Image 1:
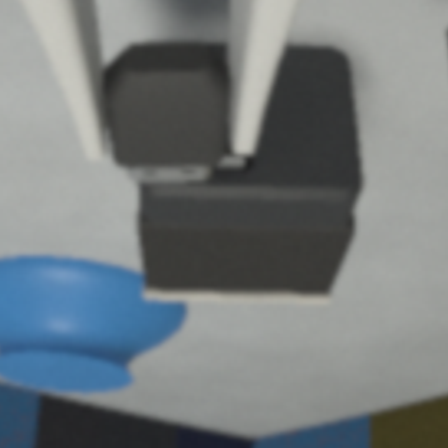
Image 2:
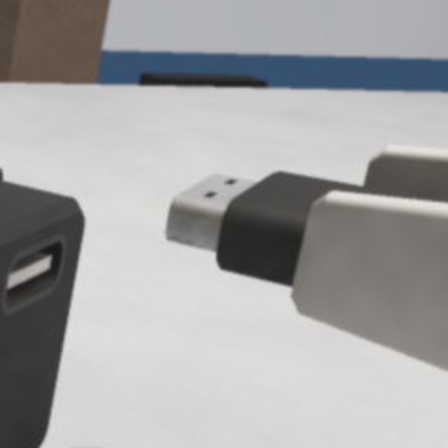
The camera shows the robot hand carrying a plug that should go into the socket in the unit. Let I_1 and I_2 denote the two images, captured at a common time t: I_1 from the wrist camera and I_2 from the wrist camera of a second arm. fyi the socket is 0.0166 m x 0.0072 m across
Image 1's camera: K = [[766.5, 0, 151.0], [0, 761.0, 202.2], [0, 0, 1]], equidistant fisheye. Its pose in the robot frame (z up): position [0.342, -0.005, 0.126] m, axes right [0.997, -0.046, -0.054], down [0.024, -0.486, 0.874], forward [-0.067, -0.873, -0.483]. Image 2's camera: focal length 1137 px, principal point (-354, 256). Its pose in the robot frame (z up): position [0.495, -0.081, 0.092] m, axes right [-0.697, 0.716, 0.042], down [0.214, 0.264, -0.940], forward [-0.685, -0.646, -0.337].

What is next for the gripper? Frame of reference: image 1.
Turn the plug 4° clockwise, as seen from its back end. Shift the plug 9.4 mm right and 12.1 mm to the far side. Then guide it straight in.

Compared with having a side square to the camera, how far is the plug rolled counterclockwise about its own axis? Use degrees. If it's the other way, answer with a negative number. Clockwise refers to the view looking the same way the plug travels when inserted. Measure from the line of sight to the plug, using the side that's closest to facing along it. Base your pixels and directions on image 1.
1
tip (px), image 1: (168, 166)
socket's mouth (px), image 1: (214, 158)
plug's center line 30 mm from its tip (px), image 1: (167, 71)
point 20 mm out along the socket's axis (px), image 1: (217, 104)
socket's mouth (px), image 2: (34, 273)
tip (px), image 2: (190, 206)
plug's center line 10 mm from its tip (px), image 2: (268, 222)
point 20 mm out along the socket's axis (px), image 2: (175, 314)
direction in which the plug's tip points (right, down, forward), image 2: [-0.70, -0.25, 0.67]
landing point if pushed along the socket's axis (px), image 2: (77, 180)
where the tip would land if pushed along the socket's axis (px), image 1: (170, 206)

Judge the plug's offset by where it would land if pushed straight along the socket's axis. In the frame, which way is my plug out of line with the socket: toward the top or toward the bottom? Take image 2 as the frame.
top
